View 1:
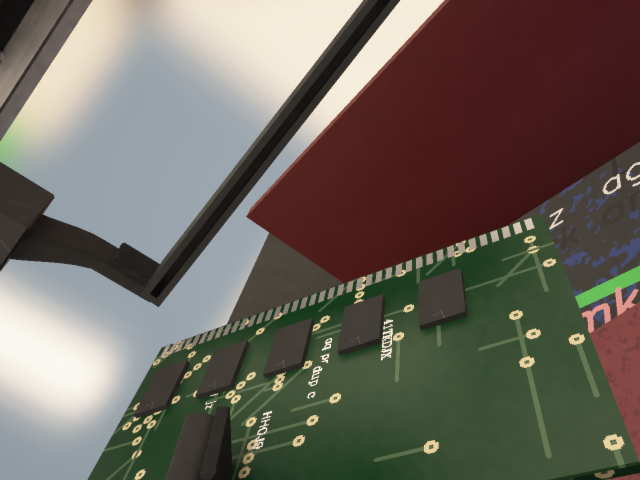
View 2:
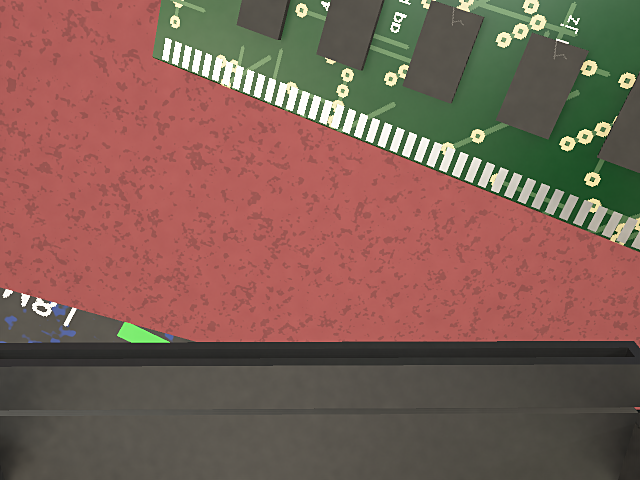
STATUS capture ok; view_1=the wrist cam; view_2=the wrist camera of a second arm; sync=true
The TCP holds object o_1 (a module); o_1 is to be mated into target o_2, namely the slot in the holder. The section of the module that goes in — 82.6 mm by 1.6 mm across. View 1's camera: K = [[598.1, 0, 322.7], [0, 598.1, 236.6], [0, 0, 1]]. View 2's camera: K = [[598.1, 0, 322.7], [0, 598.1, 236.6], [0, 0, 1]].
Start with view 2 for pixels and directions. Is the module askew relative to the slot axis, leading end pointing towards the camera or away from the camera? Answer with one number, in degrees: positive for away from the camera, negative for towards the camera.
-1
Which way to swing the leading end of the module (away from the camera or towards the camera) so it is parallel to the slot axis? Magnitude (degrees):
Away, 1°
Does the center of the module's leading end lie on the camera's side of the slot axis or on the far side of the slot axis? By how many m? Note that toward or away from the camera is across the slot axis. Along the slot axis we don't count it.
Far side, 0.0257 m
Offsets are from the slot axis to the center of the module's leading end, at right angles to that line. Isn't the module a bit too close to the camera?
No
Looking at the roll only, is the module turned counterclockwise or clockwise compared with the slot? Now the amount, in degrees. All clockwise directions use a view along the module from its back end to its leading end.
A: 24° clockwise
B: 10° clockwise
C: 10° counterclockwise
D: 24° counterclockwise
A
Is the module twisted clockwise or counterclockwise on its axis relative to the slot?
Clockwise
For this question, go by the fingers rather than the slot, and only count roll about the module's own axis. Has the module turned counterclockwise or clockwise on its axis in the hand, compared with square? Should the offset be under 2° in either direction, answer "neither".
Counterclockwise
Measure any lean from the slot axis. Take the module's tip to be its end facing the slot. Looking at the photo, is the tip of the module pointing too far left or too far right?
It's pointing too far left.
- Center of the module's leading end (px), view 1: (331, 291)
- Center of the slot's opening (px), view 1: (262, 155)
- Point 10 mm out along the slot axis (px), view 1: (259, 164)
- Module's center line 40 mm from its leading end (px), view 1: (295, 457)
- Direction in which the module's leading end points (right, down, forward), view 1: [0.14, -0.50, 0.86]
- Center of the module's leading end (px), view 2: (374, 144)
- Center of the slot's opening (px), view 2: (314, 353)
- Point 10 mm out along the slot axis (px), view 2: (314, 286)
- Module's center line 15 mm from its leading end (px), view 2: (406, 47)
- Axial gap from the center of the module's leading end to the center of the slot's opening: 0.0203 m
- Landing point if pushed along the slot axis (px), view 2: (368, 261)
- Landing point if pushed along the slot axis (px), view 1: (326, 256)
